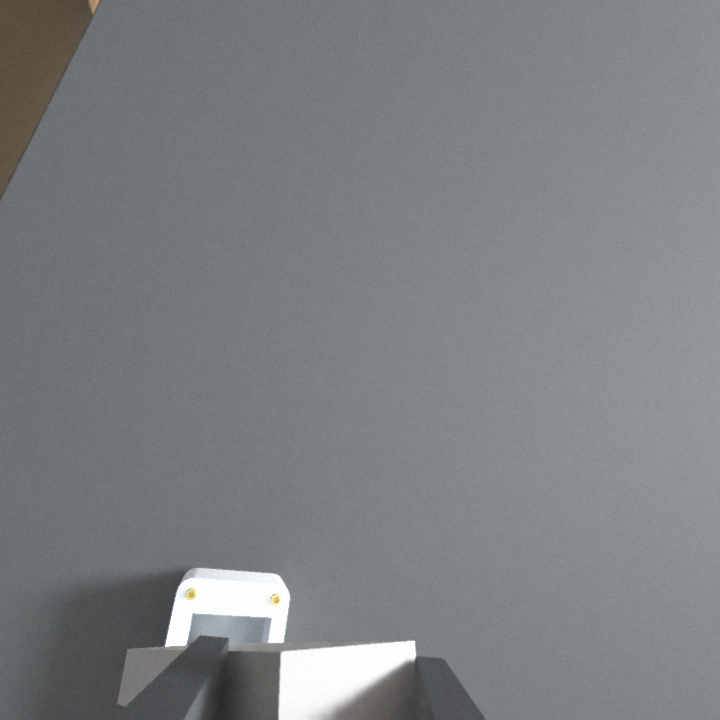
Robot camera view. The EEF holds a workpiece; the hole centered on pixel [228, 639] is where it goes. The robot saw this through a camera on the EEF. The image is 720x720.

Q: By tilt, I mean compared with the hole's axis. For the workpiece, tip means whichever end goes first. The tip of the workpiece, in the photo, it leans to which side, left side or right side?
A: left

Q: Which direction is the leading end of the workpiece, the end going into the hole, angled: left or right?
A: left

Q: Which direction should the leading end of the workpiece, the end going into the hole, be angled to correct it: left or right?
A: right

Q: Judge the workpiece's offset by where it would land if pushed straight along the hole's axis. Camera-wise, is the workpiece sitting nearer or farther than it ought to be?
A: nearer

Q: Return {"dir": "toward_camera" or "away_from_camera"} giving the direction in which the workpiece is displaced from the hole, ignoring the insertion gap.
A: {"dir": "toward_camera"}

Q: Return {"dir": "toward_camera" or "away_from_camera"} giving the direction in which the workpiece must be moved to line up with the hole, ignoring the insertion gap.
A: {"dir": "away_from_camera"}

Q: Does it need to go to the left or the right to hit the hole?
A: right

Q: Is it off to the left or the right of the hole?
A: left

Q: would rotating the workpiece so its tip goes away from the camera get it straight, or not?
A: no

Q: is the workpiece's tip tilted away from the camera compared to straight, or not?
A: yes

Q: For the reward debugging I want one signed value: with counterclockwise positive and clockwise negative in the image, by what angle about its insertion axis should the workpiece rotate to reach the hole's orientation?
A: -2°
